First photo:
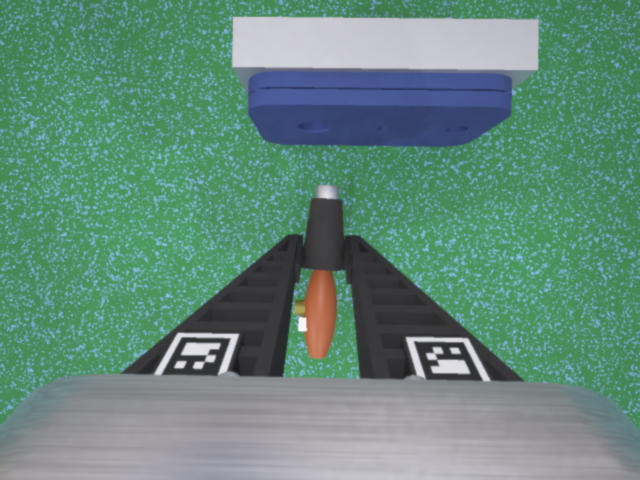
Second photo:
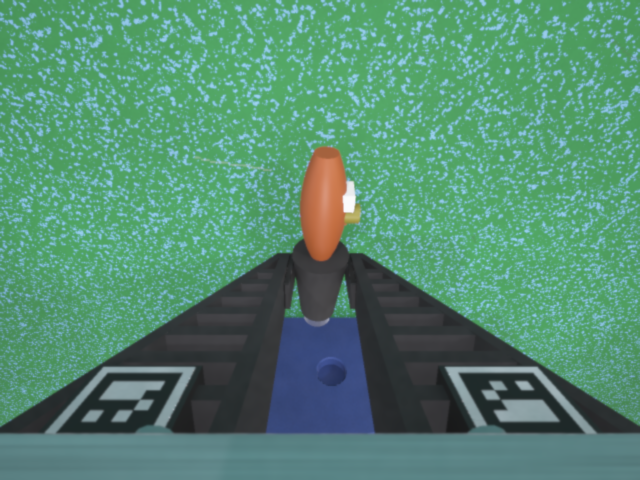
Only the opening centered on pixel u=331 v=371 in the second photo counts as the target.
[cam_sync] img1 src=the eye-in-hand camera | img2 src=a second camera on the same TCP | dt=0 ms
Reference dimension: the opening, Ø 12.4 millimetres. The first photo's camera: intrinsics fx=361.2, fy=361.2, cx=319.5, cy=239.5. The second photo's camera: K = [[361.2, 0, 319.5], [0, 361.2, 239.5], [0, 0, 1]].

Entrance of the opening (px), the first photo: (313, 127)
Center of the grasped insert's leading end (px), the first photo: (327, 186)
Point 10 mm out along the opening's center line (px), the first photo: (313, 152)
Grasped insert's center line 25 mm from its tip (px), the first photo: (324, 242)
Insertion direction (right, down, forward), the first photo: [0.02, -1.00, -0.01]
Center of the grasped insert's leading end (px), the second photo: (316, 316)
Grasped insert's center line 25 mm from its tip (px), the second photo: (319, 275)
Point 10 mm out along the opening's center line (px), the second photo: (331, 359)
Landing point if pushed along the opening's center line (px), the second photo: (317, 345)
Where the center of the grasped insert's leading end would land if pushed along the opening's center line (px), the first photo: (328, 136)

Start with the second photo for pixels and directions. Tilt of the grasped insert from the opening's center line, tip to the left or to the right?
Left

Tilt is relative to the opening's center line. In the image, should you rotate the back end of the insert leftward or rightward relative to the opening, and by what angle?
Leftward, 2°

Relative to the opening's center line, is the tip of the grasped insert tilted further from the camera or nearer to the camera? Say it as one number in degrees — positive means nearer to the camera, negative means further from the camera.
1

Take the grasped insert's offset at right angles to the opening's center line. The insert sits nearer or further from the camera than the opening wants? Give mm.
Further, 13 mm.

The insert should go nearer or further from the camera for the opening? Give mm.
Nearer, 13 mm.
